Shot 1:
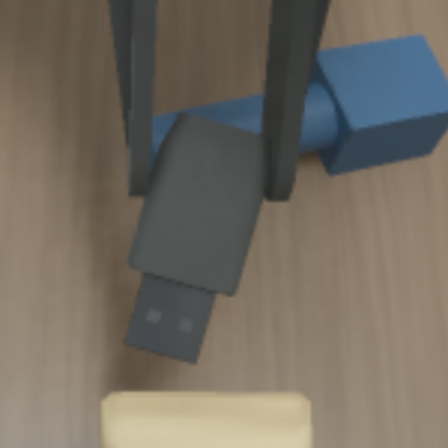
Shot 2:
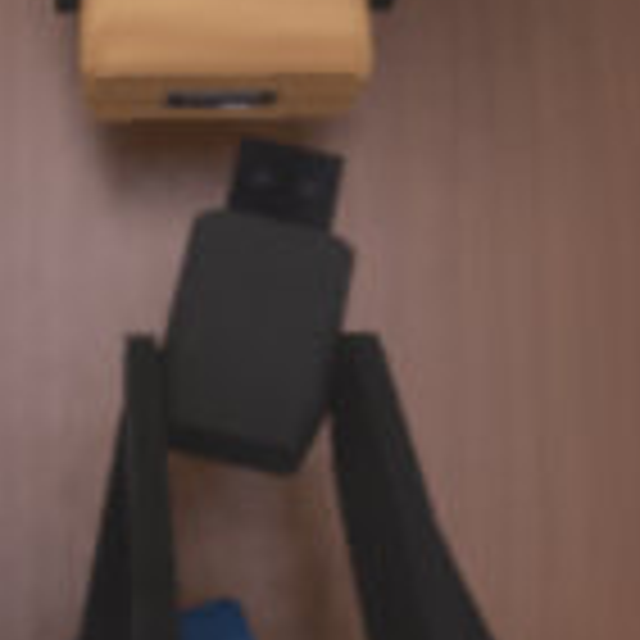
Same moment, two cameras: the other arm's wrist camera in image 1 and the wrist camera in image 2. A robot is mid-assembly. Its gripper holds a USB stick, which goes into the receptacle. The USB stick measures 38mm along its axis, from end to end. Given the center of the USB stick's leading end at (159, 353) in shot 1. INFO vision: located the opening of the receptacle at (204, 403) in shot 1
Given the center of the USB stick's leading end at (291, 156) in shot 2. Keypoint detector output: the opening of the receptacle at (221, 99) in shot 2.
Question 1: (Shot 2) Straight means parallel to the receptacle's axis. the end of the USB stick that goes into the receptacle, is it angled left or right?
right
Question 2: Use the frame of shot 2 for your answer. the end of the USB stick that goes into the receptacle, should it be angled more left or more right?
left
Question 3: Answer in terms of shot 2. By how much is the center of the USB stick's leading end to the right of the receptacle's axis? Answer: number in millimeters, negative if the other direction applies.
7.6
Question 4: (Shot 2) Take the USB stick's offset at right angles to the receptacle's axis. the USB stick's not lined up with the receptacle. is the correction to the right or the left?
to the left
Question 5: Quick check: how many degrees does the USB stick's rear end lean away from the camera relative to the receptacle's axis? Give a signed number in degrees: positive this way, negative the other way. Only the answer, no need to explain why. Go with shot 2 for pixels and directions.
-23
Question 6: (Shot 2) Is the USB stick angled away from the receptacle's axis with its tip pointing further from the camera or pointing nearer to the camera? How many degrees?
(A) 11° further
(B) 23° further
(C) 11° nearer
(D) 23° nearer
B
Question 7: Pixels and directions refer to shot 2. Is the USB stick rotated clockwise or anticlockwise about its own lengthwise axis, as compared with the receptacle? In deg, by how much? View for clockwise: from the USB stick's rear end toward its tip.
anticlockwise, 1°
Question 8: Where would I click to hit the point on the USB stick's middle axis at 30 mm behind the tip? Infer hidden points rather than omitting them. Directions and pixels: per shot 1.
(210, 174)
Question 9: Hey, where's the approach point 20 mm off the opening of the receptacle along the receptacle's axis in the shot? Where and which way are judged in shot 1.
(201, 286)
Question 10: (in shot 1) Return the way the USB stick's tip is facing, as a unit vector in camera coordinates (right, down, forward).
[-0.26, 0.94, 0.19]
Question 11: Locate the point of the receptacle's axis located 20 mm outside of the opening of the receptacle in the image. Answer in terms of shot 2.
(229, 268)
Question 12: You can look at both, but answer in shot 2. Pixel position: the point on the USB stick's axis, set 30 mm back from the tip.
(243, 381)
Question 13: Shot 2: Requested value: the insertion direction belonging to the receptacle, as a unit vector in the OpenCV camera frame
[-0.03, -0.98, 0.18]
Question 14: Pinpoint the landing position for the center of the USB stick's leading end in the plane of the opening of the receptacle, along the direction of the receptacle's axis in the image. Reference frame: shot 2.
(286, 91)
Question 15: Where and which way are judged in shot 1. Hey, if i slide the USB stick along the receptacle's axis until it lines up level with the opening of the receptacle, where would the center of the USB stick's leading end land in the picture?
(160, 400)
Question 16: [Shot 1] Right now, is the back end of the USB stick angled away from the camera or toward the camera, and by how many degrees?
Toward the camera, 20 degrees
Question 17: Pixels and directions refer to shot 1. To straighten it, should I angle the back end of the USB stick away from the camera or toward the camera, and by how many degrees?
Away from the camera, 20 degrees
